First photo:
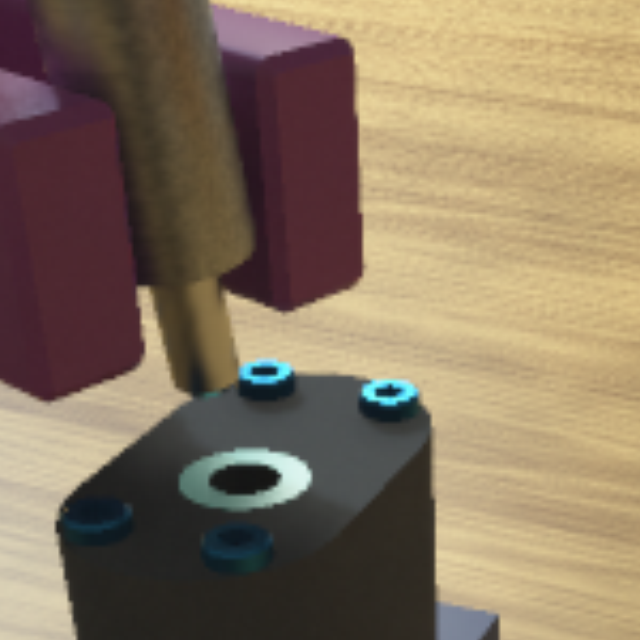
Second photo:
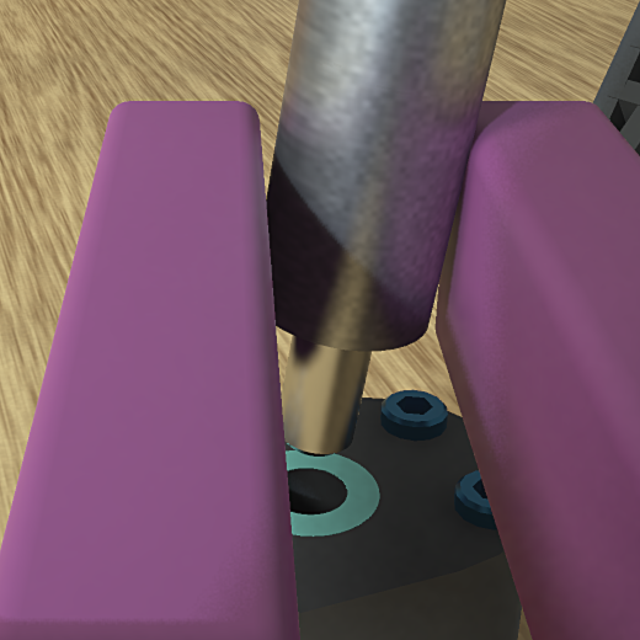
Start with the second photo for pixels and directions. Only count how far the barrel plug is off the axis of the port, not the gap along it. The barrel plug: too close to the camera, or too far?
Too close

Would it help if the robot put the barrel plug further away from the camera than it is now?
Yes

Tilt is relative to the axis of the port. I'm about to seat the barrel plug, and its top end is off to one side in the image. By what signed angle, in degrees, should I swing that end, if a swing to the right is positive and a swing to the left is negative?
-8°

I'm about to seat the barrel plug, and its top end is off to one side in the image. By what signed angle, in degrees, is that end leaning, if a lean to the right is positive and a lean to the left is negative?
8°

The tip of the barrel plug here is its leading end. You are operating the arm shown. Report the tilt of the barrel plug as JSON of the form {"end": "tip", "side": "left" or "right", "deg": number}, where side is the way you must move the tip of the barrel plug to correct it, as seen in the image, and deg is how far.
{"end": "tip", "side": "right", "deg": 8}
